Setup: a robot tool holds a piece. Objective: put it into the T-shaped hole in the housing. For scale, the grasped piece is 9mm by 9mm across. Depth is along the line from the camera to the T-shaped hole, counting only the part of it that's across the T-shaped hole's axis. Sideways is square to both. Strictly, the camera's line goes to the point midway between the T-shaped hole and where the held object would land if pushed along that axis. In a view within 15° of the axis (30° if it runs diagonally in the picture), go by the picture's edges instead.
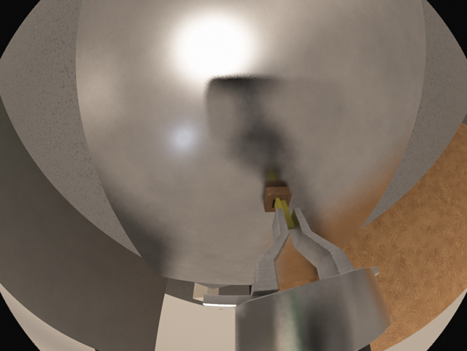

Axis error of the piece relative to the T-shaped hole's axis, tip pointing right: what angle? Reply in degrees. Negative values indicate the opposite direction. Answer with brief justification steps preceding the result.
Tip at (279, 201)
30 mm back along its center line: (288, 228)
If it were straight, that would be at (288, 228)
The difference has a component of 0.6 px right
At about 1.35 px/mm, that's 0.6 / 1.35 = 0.4 mm
Its back end leans asin(0.4 / 30) = 1° that way, so its tip points left
=> -1

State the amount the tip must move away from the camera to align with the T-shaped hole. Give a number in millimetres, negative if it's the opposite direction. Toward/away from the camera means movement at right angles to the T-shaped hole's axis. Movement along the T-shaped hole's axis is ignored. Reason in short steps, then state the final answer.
Tip at (279, 201), T-shaped hole at (278, 203)
Gap along the axis ≈ 1.2 mm
Pushed straight in, it lands at (279, 200)
Its miss has a component of 2.5 px closer to the camera
Scale that way ≈ 0.79 px/mm
Offset = 2.5 / 0.79 = 3.2 mm
=> 3.2
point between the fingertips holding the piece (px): (285, 217)
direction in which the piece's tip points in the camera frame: [0.00, -0.54, 0.84]
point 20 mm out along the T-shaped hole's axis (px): (282, 220)
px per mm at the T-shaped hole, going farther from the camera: 0.8
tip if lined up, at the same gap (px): (278, 204)
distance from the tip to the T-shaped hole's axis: 3.8 mm
